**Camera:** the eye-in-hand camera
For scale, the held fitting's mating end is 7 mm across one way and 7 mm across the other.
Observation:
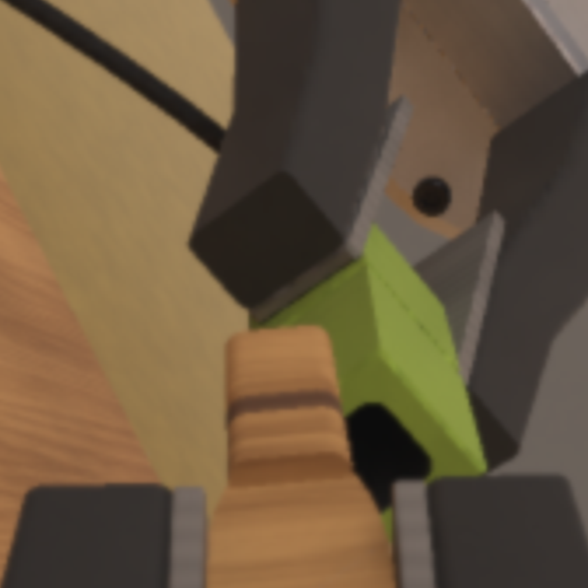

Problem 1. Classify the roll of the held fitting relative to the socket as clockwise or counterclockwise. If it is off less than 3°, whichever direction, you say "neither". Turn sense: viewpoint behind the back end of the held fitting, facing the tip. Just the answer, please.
clockwise
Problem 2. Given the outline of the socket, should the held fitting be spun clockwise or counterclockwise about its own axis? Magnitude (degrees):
counterclockwise, 35°
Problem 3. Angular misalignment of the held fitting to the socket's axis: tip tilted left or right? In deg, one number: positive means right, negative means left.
-1
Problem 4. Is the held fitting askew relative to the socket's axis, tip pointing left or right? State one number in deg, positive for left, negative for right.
1
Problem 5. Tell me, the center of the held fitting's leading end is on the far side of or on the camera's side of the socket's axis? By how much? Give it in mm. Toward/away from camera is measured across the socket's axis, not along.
camera's side, 9 mm
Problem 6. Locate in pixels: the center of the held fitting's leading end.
(280, 376)
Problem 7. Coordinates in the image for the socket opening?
(367, 463)
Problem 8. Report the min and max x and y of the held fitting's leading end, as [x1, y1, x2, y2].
[222, 321, 336, 429]
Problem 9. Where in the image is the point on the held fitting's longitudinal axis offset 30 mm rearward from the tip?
(300, 585)
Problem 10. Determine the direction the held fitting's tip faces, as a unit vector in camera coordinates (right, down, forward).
[-0.08, -0.49, 0.87]
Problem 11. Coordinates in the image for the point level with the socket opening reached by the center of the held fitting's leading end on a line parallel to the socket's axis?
(280, 353)
